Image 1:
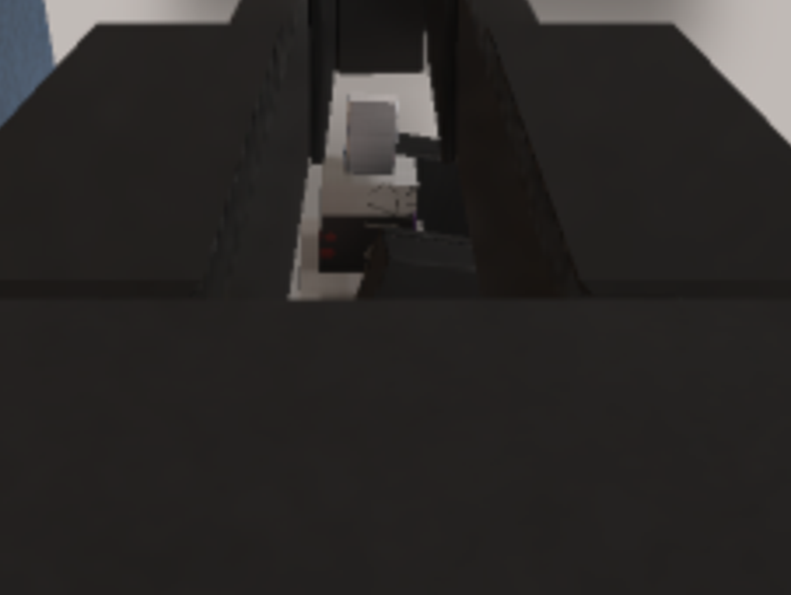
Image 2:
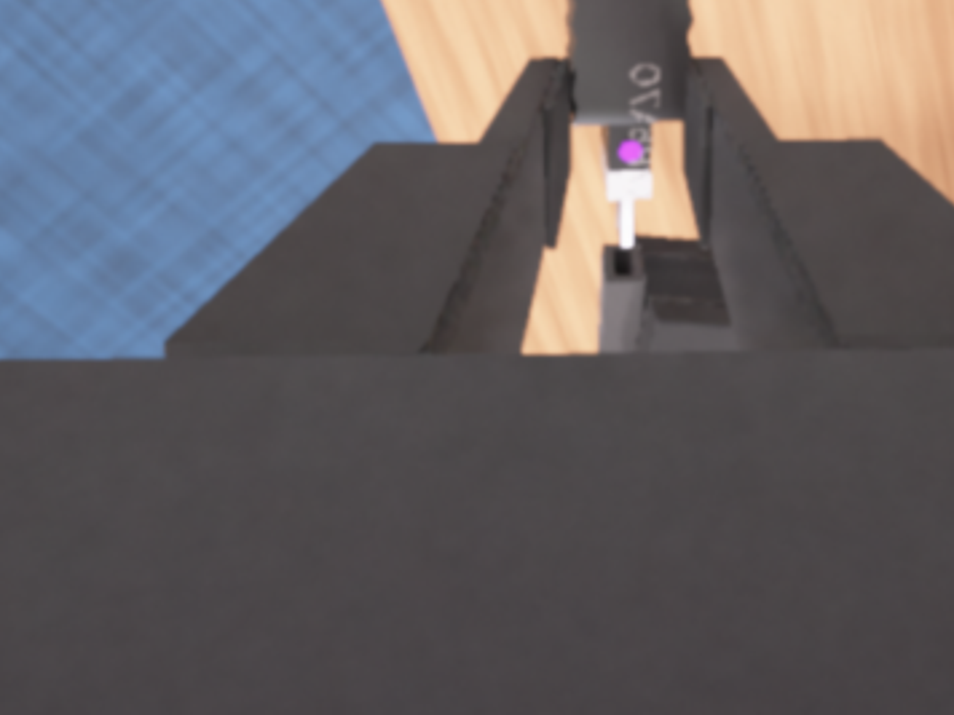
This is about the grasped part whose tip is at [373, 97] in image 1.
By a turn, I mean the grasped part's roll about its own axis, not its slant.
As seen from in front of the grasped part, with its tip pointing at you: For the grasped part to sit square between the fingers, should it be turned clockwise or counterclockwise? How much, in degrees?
counterclockwise, 6.5°
